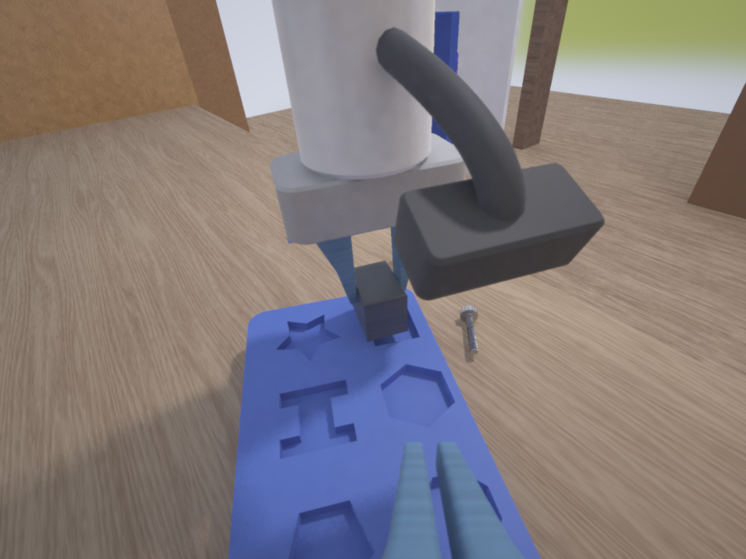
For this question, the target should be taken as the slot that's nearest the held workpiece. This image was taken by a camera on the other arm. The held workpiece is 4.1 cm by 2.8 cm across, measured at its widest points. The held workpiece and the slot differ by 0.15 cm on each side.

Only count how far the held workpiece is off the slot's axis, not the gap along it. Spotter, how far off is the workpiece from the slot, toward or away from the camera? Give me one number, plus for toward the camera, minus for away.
+1.9 mm

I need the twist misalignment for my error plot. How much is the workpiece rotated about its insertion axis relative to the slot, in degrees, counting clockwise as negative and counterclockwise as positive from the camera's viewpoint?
5°

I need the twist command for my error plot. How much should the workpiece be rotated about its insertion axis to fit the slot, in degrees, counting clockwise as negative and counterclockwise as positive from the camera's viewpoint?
-5°

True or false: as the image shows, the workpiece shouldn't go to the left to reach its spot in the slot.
True

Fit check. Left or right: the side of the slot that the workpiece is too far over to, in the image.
Left

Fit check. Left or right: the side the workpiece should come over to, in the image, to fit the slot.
Right
